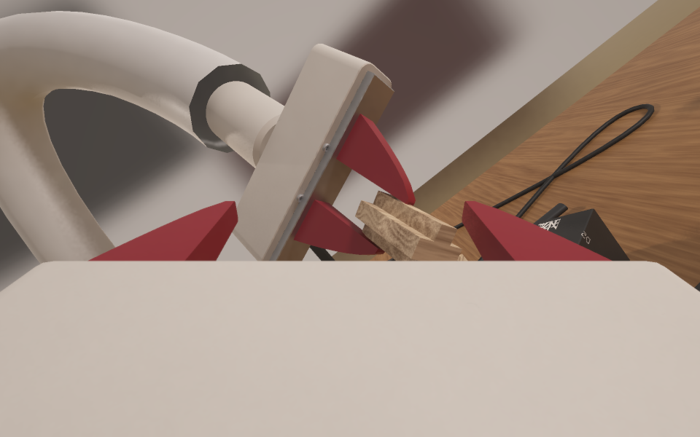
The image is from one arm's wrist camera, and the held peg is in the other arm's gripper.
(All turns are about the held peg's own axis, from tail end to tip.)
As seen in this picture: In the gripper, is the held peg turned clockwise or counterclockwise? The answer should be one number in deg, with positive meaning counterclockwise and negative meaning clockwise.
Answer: 5
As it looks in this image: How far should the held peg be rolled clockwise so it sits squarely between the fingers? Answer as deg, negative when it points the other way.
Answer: 5
